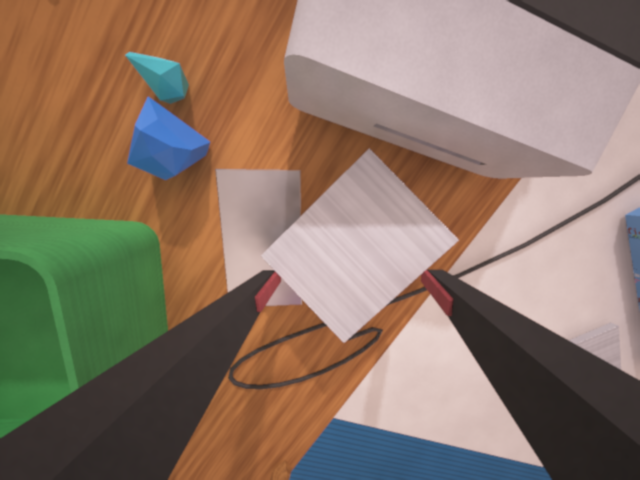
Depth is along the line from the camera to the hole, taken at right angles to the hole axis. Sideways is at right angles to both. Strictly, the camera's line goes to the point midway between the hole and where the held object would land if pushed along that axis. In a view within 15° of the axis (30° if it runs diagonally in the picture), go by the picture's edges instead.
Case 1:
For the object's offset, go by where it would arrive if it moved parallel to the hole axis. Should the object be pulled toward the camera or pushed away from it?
pushed

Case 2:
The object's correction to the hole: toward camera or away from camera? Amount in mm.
Away from camera, 6.3 mm.

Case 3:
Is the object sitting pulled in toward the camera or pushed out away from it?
Pulled in toward the camera, 6.3 mm.

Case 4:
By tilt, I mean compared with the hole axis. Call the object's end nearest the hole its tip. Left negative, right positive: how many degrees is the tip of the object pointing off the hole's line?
26°

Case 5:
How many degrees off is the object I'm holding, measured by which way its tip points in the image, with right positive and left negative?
26°

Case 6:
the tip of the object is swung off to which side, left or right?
right

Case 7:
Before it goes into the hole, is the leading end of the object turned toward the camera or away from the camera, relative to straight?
away
